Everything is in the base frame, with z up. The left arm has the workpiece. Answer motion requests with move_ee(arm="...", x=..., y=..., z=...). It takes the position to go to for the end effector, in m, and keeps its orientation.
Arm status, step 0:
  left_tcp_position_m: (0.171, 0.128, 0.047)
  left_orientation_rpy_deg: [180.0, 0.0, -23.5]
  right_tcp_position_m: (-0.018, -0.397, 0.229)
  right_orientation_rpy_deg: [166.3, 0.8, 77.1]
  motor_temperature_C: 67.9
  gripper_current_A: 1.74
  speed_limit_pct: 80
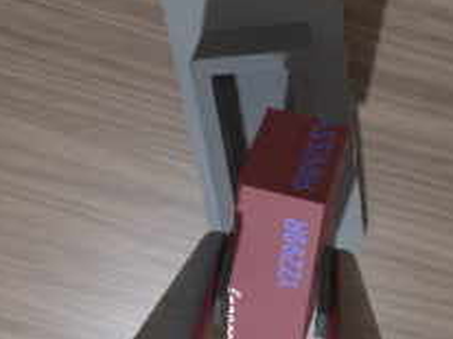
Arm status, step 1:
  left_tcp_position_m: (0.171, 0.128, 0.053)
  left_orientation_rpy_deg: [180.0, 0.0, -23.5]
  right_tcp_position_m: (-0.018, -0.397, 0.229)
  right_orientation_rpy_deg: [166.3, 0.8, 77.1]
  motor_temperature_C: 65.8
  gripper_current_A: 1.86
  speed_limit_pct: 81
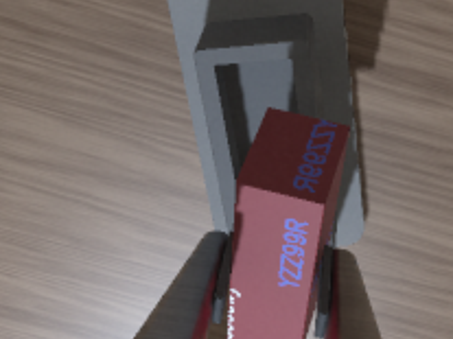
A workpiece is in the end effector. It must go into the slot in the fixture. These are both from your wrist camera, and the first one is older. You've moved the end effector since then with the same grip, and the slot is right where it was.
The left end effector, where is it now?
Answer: (0.171, 0.128, 0.053)
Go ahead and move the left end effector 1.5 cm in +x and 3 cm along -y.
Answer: move_ee(arm="left", x=0.186, y=0.098, z=0.053)
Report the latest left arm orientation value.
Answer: [180.0, 0.0, -23.5]
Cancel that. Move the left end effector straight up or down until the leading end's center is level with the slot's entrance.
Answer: move_ee(arm="left", x=0.171, y=0.128, z=0.035)
